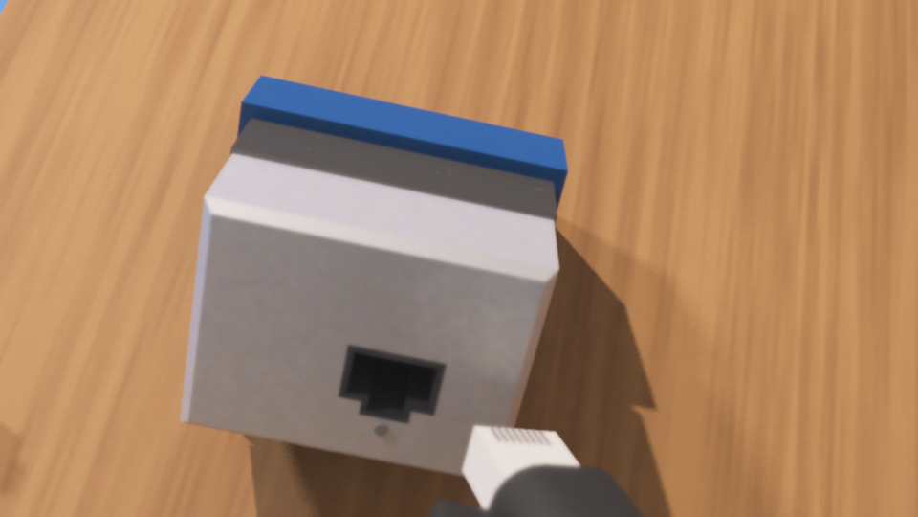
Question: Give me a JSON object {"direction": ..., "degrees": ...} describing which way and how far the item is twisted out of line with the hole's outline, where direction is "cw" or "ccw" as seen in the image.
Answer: {"direction": "cw", "degrees": 3}

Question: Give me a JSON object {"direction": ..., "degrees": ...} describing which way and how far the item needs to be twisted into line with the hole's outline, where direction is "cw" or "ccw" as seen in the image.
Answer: {"direction": "ccw", "degrees": 3}

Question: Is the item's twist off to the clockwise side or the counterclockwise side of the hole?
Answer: clockwise

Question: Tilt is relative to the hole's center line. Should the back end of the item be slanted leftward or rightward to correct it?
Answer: It should be slanted leftward.

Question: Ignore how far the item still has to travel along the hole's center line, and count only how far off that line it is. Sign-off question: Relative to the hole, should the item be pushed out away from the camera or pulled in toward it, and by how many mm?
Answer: In toward the camera, 2.6 mm

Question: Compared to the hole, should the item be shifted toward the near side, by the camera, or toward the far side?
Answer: Toward the near side, 2.6 mm.

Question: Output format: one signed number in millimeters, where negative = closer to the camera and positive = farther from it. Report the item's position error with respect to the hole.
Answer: 2.6

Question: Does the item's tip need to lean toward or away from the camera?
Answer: It needs to lean toward the camera.

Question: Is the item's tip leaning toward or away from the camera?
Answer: It's leaning away from the camera.

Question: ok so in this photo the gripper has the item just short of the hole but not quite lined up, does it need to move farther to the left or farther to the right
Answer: farther to the left

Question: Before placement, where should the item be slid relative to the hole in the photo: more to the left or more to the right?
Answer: It should be slid more to the left.

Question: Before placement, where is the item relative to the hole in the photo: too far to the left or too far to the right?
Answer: It's too far to the right.
